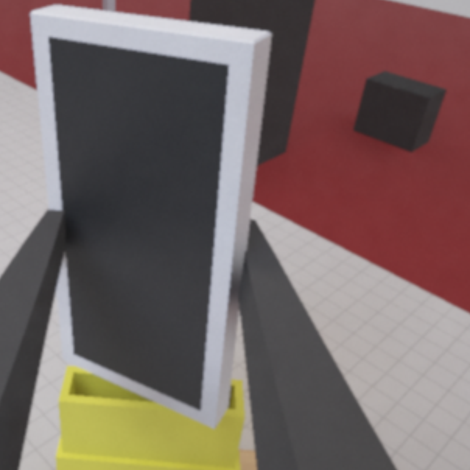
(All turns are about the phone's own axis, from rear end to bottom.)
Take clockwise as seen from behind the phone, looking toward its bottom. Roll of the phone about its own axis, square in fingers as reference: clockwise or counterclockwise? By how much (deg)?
clockwise, 29°
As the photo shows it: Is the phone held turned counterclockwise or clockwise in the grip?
clockwise
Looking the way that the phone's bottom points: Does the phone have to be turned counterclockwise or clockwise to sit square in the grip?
counterclockwise
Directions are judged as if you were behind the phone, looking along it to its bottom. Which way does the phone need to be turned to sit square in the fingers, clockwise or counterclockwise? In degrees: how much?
counterclockwise, 29°
